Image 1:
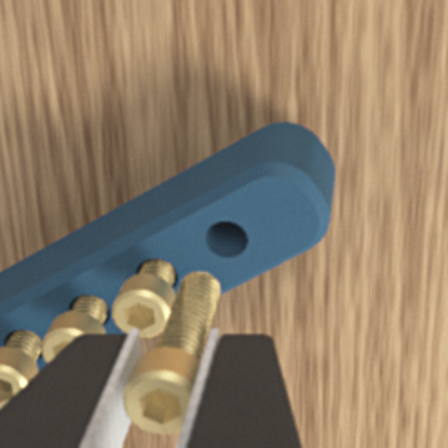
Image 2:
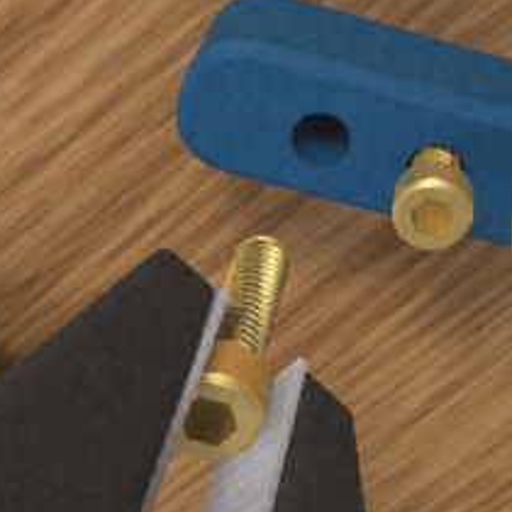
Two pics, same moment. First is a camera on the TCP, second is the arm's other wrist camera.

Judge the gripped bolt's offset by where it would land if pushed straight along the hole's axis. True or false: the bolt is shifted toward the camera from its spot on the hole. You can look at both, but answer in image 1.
True

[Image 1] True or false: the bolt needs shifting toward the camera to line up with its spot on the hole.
False
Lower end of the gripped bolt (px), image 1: [200, 288]
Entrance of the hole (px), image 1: [226, 239]
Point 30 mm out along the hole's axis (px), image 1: [185, 368]
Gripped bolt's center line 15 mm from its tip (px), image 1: [176, 359]
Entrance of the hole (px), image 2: [320, 139]
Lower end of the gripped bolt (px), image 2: [263, 258]
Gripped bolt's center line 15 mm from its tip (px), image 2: [230, 356]
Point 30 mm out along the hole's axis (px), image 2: [281, 294]
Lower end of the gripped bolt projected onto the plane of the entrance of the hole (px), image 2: [290, 163]
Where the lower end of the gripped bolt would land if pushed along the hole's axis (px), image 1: [225, 214]

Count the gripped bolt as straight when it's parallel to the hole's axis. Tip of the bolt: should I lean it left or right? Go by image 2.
Left.

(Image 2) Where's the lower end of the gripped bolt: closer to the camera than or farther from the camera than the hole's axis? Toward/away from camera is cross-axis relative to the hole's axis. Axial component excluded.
Farther

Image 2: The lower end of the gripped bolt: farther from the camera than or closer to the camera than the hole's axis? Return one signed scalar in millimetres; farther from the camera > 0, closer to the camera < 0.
4.1
